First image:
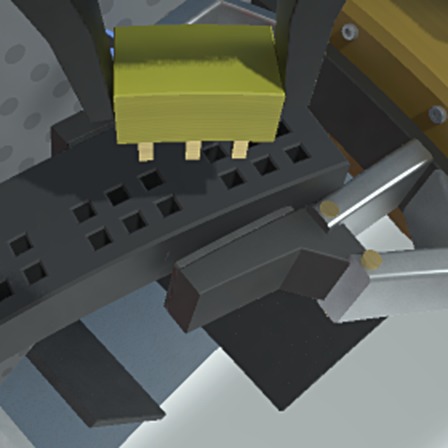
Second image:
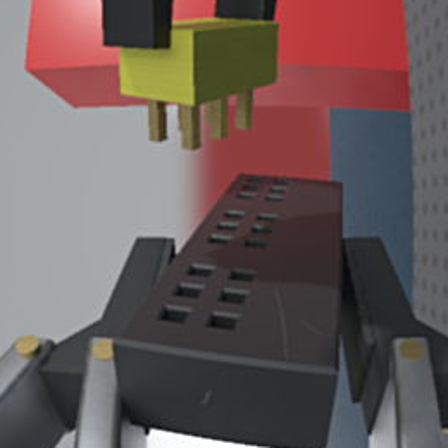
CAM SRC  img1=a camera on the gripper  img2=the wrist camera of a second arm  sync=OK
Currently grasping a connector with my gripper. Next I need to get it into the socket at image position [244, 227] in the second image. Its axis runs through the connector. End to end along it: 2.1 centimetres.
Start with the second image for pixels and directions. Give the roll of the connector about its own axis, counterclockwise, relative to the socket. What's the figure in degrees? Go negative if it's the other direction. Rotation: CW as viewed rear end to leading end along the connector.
-24
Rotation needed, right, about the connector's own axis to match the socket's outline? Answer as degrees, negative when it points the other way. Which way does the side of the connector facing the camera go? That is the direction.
24
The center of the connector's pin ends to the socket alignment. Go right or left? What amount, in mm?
right, 9.0 mm
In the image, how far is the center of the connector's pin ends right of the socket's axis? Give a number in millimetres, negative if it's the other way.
-9.0
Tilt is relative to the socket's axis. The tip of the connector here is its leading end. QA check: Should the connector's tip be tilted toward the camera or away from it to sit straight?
The tip should be tilted 6° toward the camera.
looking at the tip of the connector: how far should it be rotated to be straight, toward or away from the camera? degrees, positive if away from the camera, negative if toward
-6°
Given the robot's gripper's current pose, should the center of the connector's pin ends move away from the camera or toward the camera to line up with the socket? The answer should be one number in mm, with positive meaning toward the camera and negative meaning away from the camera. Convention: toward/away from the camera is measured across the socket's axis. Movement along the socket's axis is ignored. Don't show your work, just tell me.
-11.7
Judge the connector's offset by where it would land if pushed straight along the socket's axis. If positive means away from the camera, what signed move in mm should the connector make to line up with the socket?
+11.7 mm
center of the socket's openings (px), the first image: (125, 208)
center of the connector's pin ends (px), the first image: (190, 137)
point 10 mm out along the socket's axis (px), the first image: (118, 183)
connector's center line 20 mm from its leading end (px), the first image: (196, 60)
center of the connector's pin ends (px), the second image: (202, 133)
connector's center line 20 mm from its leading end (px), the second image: (202, 28)
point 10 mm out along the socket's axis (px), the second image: (245, 186)
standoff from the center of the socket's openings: 24.0 mm
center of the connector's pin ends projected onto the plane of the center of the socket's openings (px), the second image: (202, 248)
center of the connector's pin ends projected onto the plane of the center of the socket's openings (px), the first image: (195, 203)
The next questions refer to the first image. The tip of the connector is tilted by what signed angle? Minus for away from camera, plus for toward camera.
+2°
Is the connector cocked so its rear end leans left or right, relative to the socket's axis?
right
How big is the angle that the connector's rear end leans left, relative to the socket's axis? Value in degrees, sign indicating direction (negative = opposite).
-5
